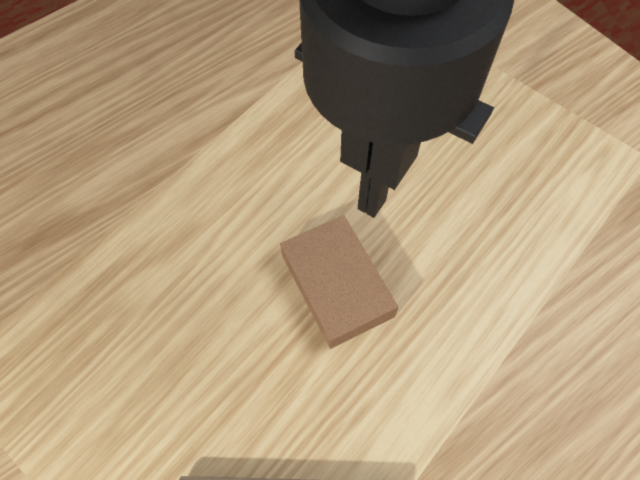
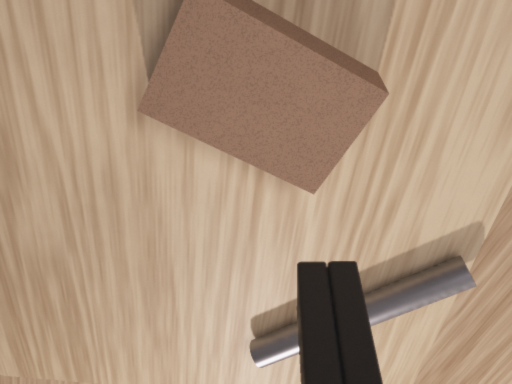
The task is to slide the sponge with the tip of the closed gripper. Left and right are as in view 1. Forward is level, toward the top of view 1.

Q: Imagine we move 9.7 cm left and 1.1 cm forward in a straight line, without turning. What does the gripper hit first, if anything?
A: Nothing
